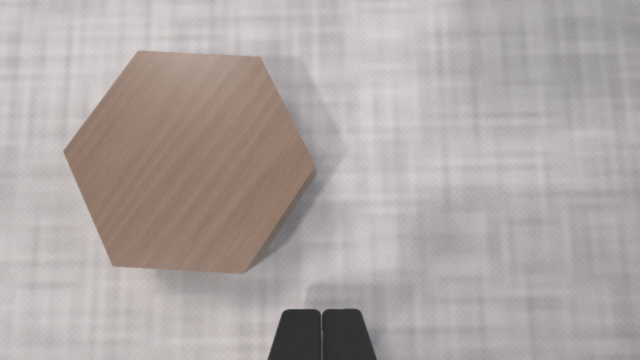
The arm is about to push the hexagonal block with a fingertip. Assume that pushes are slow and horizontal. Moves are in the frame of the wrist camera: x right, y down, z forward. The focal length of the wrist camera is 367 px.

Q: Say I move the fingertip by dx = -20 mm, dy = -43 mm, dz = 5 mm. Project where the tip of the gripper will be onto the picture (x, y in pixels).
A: (244, 166)

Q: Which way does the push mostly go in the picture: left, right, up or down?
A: up

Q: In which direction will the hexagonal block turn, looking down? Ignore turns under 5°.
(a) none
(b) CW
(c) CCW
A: c

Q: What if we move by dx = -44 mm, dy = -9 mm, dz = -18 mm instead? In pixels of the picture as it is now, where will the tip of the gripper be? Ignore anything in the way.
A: (89, 343)

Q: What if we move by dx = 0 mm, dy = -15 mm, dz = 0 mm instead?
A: (321, 287)

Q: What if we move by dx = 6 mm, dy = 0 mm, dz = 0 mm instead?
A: (345, 349)
